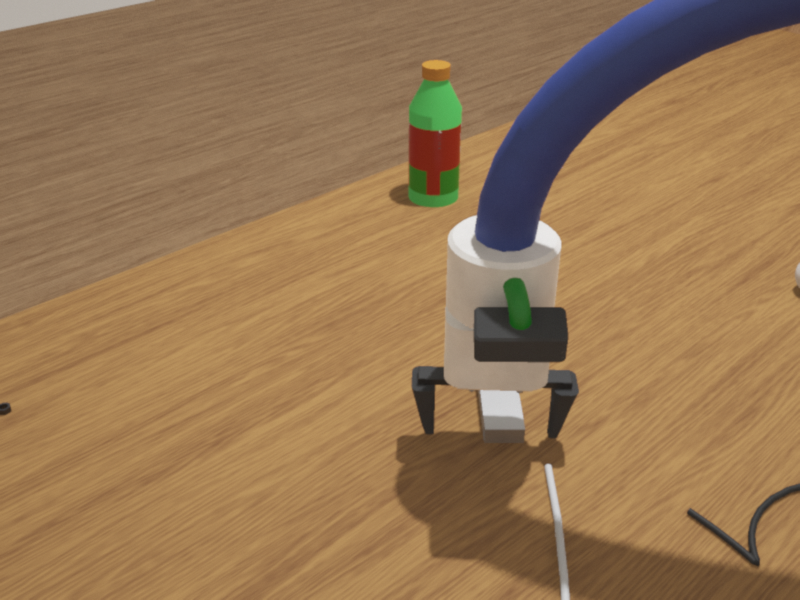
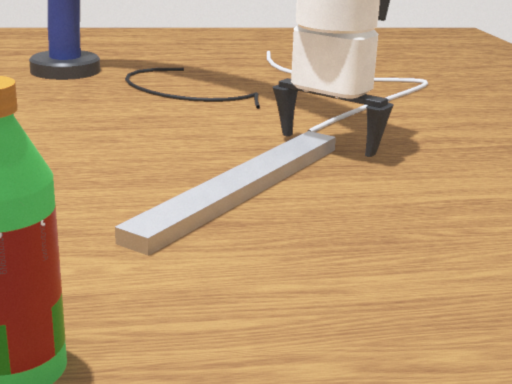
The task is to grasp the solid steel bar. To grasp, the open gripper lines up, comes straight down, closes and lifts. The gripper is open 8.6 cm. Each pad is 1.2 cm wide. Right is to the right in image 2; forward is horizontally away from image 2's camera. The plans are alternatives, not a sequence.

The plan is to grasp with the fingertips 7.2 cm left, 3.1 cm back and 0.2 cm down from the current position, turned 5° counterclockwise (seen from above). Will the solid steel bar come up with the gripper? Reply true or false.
false

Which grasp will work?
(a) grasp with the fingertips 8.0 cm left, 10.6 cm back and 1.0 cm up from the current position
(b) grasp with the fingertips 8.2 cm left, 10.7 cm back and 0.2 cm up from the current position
(b)

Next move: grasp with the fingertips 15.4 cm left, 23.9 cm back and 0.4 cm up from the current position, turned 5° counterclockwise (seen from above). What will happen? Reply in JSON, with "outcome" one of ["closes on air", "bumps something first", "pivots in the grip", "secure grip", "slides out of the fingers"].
{"outcome": "closes on air"}

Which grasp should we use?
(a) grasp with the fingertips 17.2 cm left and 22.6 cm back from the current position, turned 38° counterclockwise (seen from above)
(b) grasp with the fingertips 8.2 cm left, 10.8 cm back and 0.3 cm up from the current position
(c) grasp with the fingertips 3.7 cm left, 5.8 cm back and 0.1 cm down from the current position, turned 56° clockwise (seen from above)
(b)

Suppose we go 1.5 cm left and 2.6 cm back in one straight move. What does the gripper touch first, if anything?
Nothing

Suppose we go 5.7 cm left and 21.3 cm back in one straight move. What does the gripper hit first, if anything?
The solid steel bar

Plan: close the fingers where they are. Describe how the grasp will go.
It swings in the fingers, since they grip too far from its center of mass.
